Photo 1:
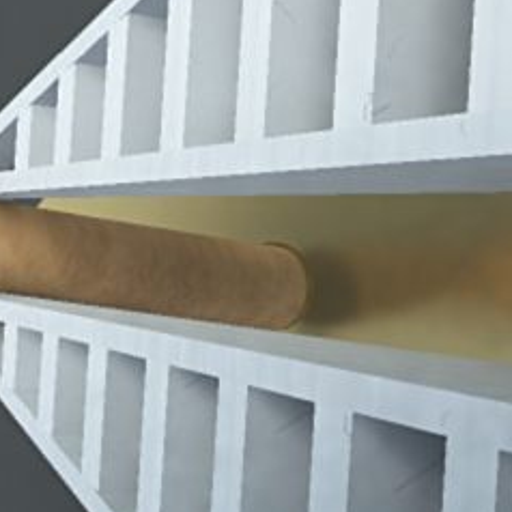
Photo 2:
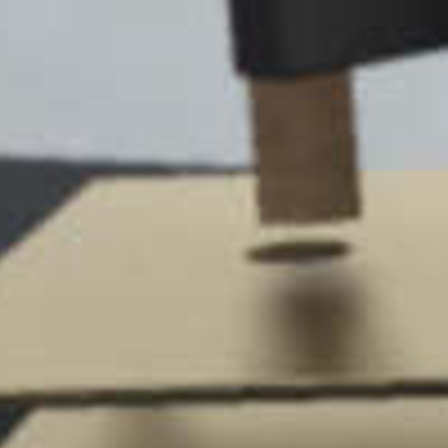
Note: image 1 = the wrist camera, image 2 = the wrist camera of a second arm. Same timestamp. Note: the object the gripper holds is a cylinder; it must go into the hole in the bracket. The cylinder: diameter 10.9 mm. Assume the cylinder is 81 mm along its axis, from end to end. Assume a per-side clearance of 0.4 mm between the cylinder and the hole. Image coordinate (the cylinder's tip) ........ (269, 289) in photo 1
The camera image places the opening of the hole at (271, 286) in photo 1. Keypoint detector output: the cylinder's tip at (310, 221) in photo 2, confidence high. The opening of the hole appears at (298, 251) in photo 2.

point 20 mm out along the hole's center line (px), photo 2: (283, 62)

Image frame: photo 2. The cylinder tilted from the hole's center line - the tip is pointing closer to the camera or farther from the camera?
closer

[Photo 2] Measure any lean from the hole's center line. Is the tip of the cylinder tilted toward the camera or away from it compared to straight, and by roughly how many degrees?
Toward the camera, 8°

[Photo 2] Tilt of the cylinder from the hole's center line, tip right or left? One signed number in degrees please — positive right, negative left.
0
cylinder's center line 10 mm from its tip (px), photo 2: (303, 124)
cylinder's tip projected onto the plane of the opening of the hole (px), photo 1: (292, 290)

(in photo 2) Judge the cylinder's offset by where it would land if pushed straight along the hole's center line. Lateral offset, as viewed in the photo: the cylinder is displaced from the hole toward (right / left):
Right
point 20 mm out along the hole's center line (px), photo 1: (145, 279)
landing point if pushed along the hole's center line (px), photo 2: (313, 256)

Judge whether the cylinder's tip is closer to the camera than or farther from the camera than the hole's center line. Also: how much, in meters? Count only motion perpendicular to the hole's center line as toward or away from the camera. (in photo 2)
closer, 0.002 m

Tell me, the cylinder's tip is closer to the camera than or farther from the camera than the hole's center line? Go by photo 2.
closer

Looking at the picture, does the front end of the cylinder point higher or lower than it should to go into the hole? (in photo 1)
lower
